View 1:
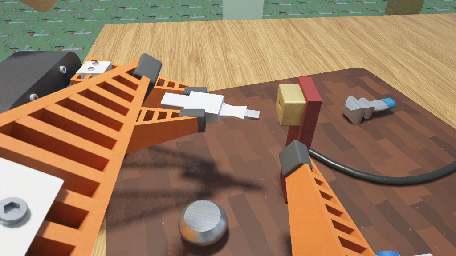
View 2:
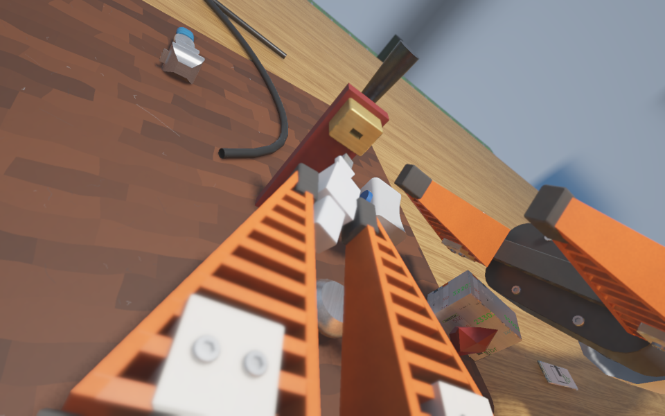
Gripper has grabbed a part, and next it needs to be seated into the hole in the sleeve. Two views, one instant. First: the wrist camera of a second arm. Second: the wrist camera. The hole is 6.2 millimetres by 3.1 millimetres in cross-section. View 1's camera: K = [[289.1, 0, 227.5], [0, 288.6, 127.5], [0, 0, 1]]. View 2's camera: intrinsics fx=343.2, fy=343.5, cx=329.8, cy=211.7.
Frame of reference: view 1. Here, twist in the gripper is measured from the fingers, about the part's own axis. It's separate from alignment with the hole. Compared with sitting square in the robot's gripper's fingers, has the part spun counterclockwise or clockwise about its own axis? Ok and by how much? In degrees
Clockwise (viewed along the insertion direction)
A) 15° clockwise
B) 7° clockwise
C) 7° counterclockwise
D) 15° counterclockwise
A
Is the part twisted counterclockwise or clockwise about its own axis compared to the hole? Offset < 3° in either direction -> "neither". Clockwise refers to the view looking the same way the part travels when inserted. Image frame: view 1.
Clockwise
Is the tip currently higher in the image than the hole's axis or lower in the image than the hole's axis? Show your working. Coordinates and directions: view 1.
Tip at (259, 115), hole at (279, 104)
Gap along the axis ≈ 11.2 mm
Pushed straight in, it lands at (278, 115)
Its miss has a component of 11.2 px down in the image
Scale that way ≈ 1.72 px/mm
Offset = 11.2 / 1.72 = 6.5 mm
Answer: Lower
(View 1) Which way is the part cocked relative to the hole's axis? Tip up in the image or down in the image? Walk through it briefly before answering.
Tip at (259, 115)
50 mm back along its center line: (178, 104)
If it were straight, that would be at (173, 115)
The difference has a component of 11.8 px up in the image
At about 1.67 px/mm, that's 11.8 / 1.67 = 7.1 mm
Its rear end leans asin(7.1 / 50) = 8° that way, so its tip points down in the image
Answer: Down
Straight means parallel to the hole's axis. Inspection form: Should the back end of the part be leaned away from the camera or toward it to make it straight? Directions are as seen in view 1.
The back end should be leaned 12° toward the camera.
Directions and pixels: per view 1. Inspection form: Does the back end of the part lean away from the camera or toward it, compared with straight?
The back end leans 12° away from the camera.
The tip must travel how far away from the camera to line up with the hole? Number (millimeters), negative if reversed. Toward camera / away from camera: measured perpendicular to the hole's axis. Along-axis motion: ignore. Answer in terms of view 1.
-3.8
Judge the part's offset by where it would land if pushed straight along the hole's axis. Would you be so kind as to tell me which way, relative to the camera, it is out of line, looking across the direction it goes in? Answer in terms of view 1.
Away from the camera
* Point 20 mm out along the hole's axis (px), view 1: (244, 104)
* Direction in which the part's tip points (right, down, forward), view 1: [0.97, 0.15, -0.17]
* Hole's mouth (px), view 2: (356, 133)
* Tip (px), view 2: (347, 159)
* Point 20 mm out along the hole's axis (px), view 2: (358, 157)
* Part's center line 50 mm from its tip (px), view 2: (324, 221)
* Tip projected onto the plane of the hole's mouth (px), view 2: (346, 146)
